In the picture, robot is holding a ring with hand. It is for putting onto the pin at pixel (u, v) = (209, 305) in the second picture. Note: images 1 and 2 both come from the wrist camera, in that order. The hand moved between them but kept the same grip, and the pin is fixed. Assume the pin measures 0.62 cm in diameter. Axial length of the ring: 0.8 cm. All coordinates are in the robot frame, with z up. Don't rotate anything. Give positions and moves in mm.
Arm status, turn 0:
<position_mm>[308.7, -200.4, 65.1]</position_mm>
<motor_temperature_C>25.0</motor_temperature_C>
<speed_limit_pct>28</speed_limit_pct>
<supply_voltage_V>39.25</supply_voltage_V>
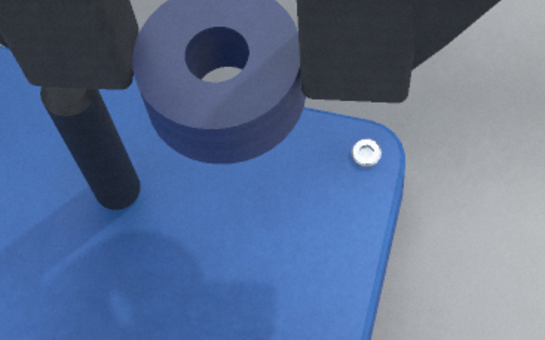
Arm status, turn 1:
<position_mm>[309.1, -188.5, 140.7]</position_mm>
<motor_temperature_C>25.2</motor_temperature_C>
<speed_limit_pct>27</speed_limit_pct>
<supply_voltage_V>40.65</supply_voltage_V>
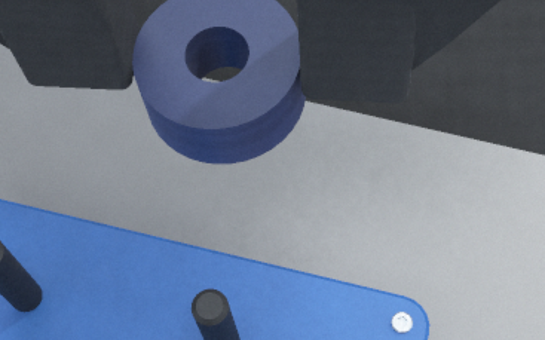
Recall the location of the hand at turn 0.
[308.7, -200.4, 65.1]
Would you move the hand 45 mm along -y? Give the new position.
[309.1, -233.5, 140.7]
